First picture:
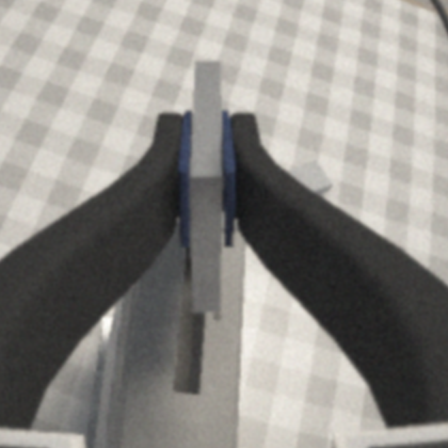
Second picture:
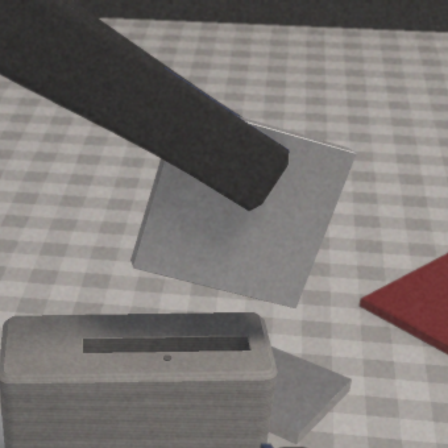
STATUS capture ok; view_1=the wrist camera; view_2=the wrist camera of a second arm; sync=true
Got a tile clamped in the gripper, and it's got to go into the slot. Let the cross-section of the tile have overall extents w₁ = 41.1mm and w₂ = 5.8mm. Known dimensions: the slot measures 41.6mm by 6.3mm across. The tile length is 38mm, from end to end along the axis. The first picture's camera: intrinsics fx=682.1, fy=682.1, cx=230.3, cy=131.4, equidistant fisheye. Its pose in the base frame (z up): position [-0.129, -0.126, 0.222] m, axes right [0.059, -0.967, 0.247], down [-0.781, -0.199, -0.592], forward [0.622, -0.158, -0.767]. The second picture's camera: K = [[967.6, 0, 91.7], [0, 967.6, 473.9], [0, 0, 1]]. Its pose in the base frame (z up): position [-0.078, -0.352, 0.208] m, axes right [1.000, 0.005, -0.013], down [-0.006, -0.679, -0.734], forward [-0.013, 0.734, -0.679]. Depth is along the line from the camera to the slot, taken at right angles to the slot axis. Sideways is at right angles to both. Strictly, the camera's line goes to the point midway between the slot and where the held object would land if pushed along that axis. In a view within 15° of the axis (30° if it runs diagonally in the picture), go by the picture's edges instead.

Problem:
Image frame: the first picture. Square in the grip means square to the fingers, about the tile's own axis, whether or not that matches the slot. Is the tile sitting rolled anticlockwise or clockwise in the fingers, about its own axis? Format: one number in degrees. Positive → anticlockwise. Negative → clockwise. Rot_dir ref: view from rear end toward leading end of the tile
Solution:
-1
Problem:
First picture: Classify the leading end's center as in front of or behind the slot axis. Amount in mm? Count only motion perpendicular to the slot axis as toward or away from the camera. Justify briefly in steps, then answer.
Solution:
The first picture: leading end at (207, 244), slot at (192, 313)
The second picture: leading end at (213, 285), slot at (165, 344)
Let g be the gap along the axis, d the offset away from the first picture's camera, and s the offset to the right in the first picture
s ≈ -4.4 mm
In the first picture it looks 15.7 mm out along the axis: 0.42 g + 0.91 d + 0.03 s = 15.7
In the second picture it looks 14.4 mm out along the axis: 0.82 g - 0.15 d - 0.55 s = 14.4
Solving: g = 16.4 mm, d = 9.8 mm
Final answer: 9.8 mm behind
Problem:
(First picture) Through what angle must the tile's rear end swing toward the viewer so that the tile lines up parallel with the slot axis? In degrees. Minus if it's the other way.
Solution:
11
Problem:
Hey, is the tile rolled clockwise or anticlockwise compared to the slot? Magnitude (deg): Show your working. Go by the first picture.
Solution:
Across its leading end, its midline runs from (194, 244) to (219, 244)
Matched to the slot, that would run from (194, 244) to (219, 245)
So it's rolled about 2° anticlockwise
Final answer: 2° anticlockwise
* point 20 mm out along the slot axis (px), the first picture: (210, 280)
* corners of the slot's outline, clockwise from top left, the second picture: (82, 338), (247, 335), (250, 350), (82, 352)
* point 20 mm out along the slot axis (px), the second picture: (169, 274)
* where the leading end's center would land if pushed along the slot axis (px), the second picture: (208, 341)
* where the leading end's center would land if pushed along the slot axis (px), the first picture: (193, 274)
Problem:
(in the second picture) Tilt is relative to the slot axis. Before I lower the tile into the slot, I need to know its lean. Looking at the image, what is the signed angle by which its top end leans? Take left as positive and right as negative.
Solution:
-14°
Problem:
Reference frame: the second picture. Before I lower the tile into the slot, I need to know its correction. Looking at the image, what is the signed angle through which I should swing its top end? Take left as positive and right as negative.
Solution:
14°
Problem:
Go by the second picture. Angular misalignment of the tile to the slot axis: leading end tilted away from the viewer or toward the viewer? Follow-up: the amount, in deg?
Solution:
16° toward
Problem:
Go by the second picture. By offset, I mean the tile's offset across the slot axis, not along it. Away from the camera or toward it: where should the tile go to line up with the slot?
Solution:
Toward it
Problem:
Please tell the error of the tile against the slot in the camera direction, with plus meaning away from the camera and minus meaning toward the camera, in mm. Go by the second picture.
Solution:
+2.0 mm
